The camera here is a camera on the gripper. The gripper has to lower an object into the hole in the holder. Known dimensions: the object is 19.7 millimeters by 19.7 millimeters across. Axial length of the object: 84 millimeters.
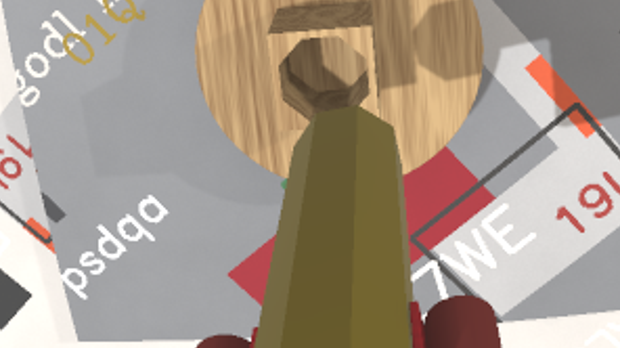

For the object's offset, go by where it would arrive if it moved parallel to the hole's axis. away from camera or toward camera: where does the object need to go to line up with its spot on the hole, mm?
toward camera, 2 mm
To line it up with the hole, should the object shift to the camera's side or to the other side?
the camera's side
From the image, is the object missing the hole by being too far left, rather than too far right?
No
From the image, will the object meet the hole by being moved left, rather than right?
Yes
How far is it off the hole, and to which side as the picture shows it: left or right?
7 mm to the right
